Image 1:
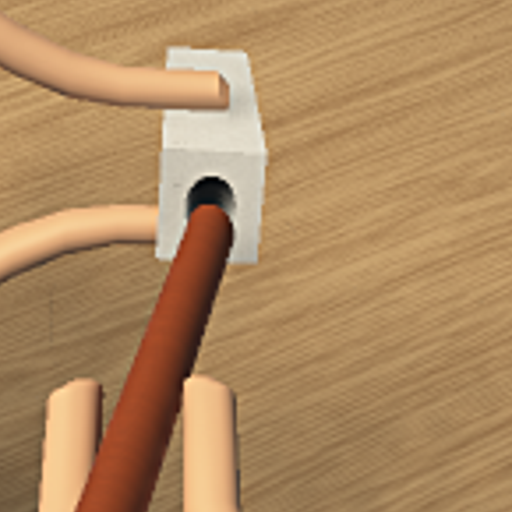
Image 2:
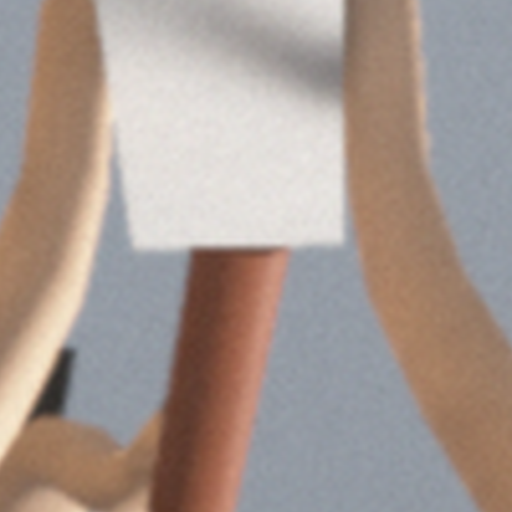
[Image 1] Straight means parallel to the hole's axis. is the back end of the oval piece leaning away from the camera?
yes

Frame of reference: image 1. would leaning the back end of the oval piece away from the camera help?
no

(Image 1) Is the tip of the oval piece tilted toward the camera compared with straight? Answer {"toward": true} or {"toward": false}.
{"toward": true}

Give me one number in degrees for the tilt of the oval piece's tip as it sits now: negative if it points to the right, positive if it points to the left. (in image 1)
-12°

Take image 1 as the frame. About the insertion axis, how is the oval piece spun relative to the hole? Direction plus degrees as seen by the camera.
CCW 7°

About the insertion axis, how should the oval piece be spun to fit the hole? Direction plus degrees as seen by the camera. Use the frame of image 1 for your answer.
CW 7°

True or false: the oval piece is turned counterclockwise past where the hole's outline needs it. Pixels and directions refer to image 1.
True
